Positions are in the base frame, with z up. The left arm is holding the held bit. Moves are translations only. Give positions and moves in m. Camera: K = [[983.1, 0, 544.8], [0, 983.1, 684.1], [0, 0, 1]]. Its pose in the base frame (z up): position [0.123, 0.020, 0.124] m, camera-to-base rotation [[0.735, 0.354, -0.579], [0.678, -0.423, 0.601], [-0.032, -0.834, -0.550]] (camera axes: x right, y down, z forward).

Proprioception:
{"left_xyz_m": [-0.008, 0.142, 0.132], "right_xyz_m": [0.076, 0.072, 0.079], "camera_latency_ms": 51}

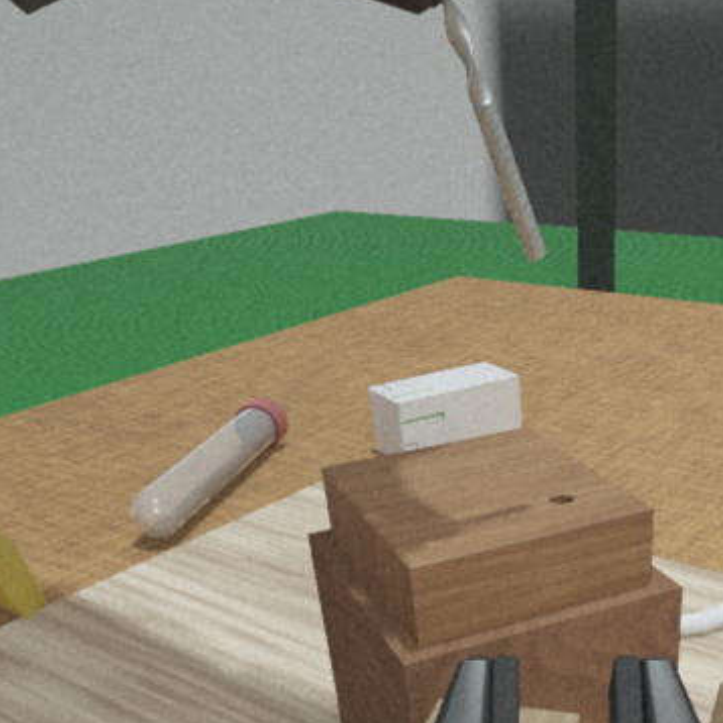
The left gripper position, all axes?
[-0.008, 0.142, 0.132]
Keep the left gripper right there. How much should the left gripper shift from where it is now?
[0.000, 0.000, 0.000]
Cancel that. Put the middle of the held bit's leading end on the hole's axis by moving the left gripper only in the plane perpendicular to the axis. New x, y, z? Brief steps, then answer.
Now at [-0.008, 0.142, 0.132]
Move by [0.003, 0.001, 0.000]
x: -0.008 + 0.003 = -0.005
y: 0.142 + 0.001 = 0.143
z: 0.132 + 0.000 = 0.132
So: [-0.005, 0.143, 0.132]
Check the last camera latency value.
51 ms
